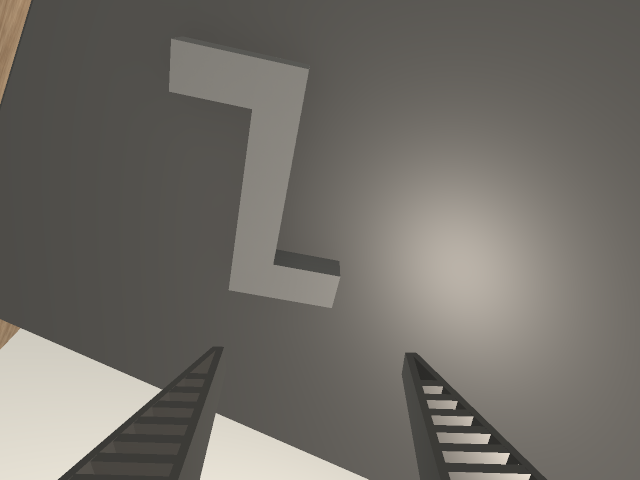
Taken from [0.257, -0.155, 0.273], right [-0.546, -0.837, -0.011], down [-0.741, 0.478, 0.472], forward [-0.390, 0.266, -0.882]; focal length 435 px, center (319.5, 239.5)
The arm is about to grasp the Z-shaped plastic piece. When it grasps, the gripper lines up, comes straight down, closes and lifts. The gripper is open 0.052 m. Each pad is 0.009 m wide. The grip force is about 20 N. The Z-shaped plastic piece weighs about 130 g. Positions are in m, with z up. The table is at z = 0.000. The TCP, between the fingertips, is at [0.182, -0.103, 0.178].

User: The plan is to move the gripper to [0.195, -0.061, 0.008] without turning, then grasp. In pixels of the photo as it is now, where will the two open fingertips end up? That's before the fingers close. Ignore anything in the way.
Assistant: [214, 185] and [294, 188]

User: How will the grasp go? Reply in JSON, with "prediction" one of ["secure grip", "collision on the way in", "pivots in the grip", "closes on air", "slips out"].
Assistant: {"prediction": "secure grip"}

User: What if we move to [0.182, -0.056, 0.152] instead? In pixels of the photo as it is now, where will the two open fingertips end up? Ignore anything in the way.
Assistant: [140, 360] and [280, 364]

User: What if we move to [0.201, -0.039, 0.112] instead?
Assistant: [116, 286] and [232, 289]
